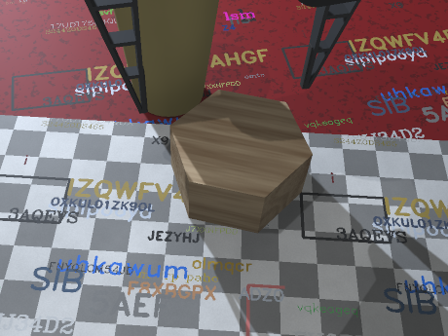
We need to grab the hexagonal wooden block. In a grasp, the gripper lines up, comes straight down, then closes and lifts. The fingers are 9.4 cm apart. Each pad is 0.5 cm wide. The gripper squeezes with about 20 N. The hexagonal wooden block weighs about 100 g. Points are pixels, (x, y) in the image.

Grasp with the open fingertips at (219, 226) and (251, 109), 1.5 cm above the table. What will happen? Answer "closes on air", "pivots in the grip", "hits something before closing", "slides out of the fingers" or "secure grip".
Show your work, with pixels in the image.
Way in: clear.
The fingers overlap it by 2.2 cm from their tips.
Width at the pads: 7.2 cm
Once gripped, the pads press on it head-on.
Weight: about 100 g
Center of mass: (237, 159), 0.1 cm horizontally from the middle of where it's gripped
The pads can hold that.
Answer: secure grip
